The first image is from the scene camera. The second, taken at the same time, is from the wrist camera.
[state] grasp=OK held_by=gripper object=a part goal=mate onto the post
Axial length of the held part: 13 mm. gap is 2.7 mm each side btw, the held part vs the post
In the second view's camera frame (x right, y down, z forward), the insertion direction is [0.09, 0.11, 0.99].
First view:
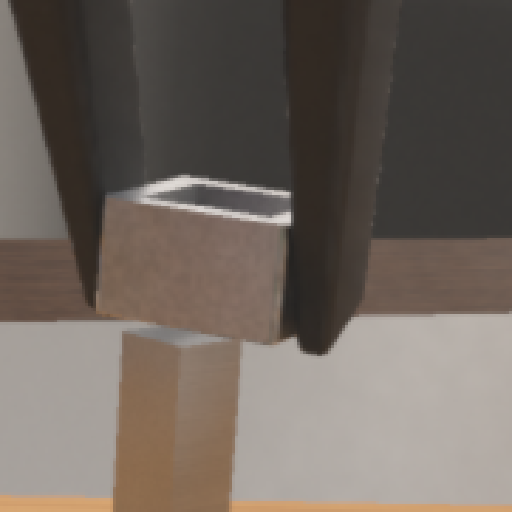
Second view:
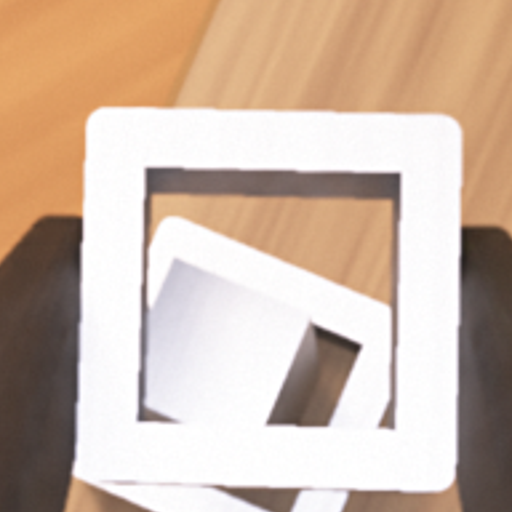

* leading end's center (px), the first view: [221, 313]
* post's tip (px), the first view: [182, 334]
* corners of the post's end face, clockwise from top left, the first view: [122, 330], [183, 323], [242, 338], [180, 347]
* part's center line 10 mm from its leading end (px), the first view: [229, 224]
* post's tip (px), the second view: [211, 352]
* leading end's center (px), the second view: [268, 316]
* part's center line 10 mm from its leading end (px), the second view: [269, 301]
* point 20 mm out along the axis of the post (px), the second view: [192, 321]
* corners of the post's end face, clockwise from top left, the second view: [173, 254], [311, 313], [251, 451], [113, 391]
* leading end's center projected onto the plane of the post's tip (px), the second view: [270, 320]
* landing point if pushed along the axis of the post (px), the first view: [219, 336]
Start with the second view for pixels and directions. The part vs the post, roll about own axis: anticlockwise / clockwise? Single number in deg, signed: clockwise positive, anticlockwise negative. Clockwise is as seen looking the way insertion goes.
-22
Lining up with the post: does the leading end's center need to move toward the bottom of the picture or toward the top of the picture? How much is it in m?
down, 0.0020 m
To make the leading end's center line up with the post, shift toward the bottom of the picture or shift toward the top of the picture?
down
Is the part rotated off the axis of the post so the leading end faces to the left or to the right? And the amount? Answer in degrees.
left, 2°
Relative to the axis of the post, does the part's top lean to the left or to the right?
right
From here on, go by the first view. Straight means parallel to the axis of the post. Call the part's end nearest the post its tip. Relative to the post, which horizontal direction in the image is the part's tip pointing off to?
Left
